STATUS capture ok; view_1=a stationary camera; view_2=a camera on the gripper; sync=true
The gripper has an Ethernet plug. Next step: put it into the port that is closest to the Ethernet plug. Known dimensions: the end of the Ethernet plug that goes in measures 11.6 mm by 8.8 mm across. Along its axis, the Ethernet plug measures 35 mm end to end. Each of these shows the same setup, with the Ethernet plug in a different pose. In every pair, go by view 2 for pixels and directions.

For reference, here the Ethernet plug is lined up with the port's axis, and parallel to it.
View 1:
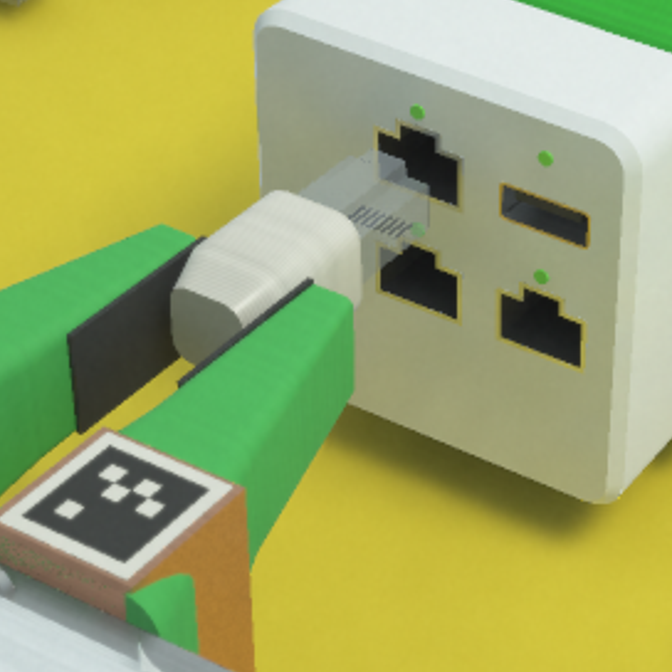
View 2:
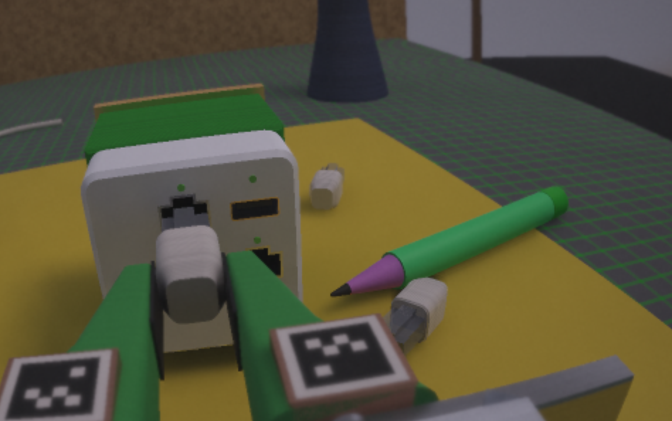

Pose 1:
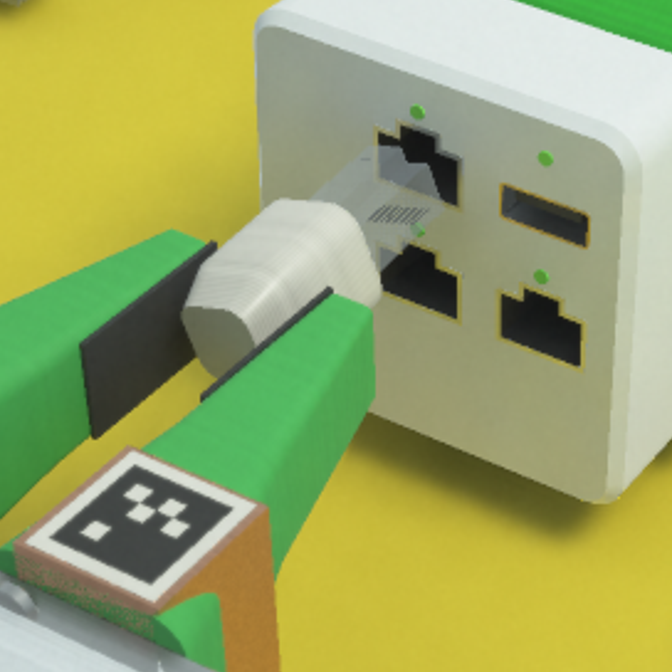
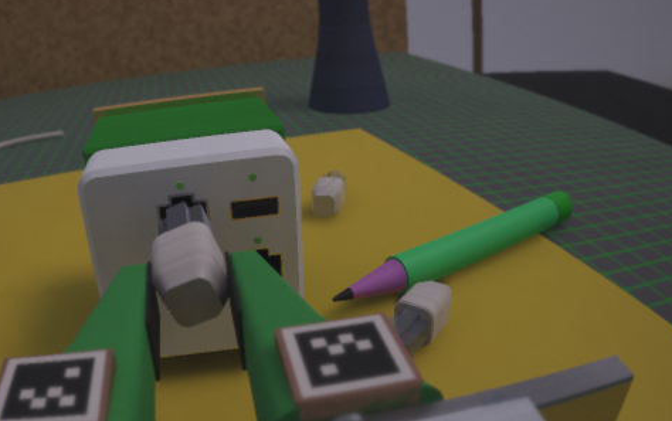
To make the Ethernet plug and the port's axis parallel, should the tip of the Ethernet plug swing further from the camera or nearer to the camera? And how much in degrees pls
Further, 5°
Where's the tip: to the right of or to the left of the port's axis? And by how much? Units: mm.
0.0 mm
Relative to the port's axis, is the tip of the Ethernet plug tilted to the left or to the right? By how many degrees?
Left, 1°
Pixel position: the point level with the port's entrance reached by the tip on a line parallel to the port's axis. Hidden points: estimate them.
(183, 216)
